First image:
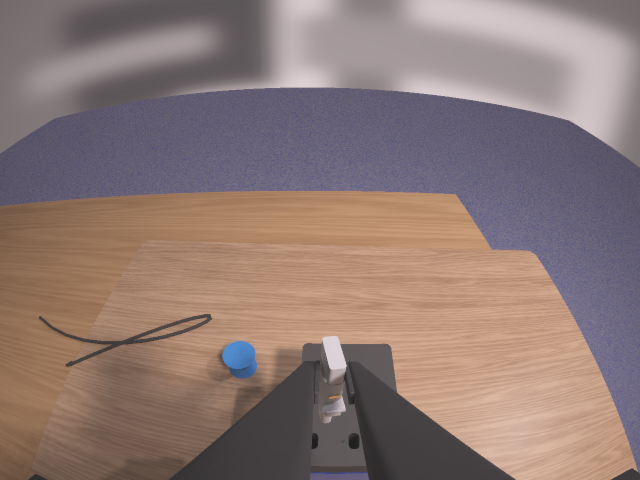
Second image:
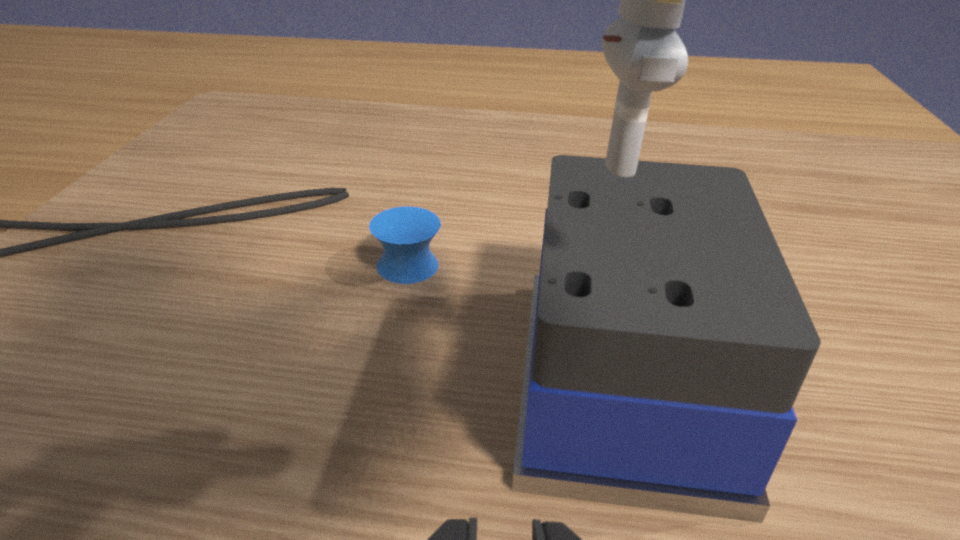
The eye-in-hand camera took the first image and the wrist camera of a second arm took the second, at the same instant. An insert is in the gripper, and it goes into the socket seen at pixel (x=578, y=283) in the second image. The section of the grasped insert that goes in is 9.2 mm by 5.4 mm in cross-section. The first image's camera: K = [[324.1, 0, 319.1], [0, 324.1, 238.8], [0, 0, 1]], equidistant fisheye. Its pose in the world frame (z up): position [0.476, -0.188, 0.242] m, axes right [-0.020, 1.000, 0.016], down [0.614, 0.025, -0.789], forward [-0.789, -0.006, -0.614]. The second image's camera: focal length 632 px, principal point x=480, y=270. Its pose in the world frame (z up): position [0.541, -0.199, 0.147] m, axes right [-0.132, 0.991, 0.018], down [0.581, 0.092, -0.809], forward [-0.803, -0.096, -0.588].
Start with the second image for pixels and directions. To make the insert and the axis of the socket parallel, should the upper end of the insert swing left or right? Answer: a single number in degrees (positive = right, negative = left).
-1
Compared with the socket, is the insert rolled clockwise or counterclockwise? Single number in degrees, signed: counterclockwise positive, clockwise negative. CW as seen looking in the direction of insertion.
12
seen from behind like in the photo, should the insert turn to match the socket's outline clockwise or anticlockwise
clockwise
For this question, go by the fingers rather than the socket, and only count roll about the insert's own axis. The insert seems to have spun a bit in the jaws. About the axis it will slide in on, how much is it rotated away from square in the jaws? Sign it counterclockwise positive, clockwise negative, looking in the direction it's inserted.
12°
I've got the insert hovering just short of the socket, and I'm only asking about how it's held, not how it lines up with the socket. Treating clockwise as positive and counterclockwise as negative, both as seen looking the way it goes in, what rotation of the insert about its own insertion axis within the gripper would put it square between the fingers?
12°
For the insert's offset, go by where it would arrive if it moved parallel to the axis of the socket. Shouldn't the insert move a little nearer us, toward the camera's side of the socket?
Yes
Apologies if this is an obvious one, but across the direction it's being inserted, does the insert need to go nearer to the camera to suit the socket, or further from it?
nearer
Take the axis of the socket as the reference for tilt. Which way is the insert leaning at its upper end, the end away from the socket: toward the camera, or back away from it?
Back away from it
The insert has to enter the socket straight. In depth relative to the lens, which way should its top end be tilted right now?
Toward the lens
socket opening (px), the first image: x=312, y=440
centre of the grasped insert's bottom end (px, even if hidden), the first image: x=324, y=415
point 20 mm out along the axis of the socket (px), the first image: x=312, y=430
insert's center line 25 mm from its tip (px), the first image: x=328, y=391
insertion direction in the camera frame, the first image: [-0.02, 0.79, 0.61]
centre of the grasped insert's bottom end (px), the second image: x=619, y=169
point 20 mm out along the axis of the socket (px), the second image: x=588, y=209
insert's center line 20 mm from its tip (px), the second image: x=637, y=74
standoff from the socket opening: 27.4 mm
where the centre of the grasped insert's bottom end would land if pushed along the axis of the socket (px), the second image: x=602, y=272
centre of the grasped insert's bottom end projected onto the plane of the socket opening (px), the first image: x=323, y=431
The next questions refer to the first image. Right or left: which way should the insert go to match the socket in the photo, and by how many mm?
Left, 5.8 mm
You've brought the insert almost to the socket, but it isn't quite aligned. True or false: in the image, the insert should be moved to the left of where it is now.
True
